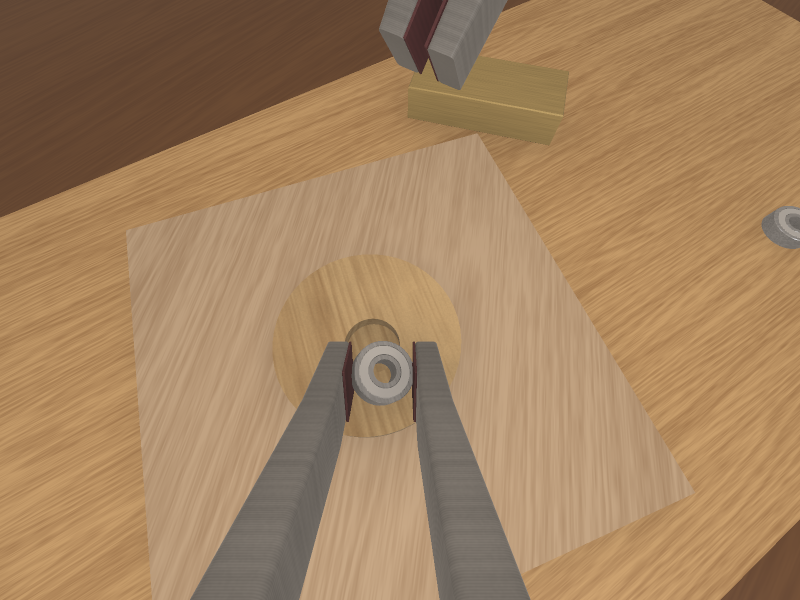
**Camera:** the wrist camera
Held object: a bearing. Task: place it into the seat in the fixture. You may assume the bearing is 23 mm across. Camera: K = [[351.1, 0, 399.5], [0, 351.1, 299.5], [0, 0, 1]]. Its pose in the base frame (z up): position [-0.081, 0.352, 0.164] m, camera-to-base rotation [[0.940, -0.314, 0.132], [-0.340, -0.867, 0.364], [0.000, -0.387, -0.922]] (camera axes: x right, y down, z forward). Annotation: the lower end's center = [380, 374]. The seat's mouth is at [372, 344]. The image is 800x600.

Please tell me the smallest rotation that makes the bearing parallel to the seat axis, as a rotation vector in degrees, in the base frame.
[-6, -17, 0]
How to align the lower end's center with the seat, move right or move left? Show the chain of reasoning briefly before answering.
Lower end at [380, 374], seat at [372, 344]
Gap along the axis ≈ 6.5 mm
Pushed straight in, it lands at [380, 377]
Its miss has a component of 9.5 px right
Scale that way ≈ 2.44 px/mm
Offset = 9.5 / 2.44 = 3.9 mm
Answer: left
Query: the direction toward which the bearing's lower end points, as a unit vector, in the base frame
[-0.29, 0.10, -0.95]
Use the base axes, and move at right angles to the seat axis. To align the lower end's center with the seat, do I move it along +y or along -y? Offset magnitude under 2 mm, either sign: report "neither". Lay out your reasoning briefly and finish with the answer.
Move right ≈ -3.9 mm, along [0.94, -0.34, 0.00]
Move toward the bottom of the picture ≈ -13.6 mm, along [-0.34, -0.94, 0.00]
y: -3.9 × -0.34 + -13.6 × -0.94 = 14.1 mm
Answer: +y
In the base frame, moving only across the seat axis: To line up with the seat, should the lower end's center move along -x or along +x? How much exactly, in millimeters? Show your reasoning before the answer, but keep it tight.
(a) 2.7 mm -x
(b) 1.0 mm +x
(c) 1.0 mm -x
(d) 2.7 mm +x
Move right ≈ -3.9 mm, along [0.94, -0.34, 0.00]
Move toward the bottom of the picture ≈ -13.6 mm, along [-0.34, -0.94, 0.00]
x: -3.9 × 0.94 + -13.6 × -0.34 = 1.0 mm
Answer: b
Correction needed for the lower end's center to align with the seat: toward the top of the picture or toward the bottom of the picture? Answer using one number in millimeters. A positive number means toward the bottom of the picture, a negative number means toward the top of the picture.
-13.6
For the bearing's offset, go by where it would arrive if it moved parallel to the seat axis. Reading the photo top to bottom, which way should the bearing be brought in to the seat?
Toward the top
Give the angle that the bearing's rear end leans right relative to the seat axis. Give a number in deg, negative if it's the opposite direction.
18
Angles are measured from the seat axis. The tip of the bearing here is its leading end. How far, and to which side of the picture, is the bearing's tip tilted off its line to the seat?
18° to the left
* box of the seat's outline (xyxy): [344, 318, 399, 372]
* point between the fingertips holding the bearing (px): [382, 365]
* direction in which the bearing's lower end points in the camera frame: [-0.31, 0.37, 0.88]
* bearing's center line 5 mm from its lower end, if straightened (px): [379, 372]
